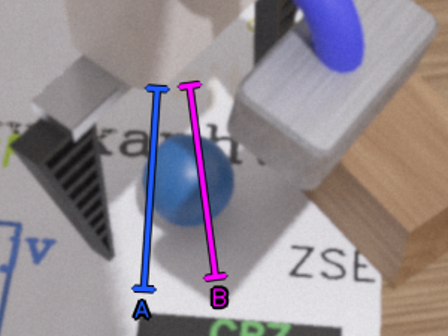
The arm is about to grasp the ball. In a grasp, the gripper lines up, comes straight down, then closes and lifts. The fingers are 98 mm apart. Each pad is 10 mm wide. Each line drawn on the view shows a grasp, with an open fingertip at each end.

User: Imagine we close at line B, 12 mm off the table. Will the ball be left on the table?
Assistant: No.
